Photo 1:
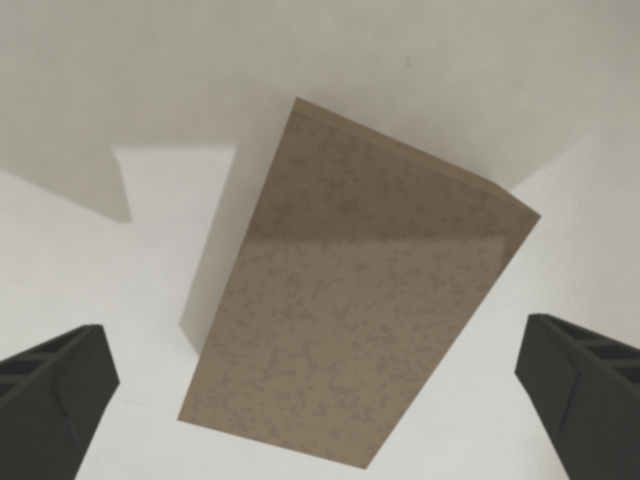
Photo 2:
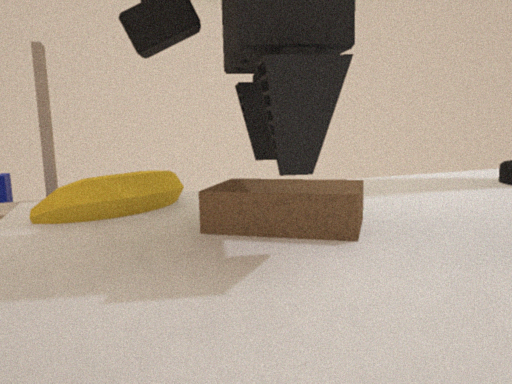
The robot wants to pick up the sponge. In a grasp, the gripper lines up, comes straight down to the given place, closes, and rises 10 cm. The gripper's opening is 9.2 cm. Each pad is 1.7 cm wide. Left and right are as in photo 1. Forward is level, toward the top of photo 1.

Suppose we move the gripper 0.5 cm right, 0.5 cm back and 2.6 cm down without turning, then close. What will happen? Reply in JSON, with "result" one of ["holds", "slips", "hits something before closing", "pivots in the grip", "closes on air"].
{"result": "holds"}
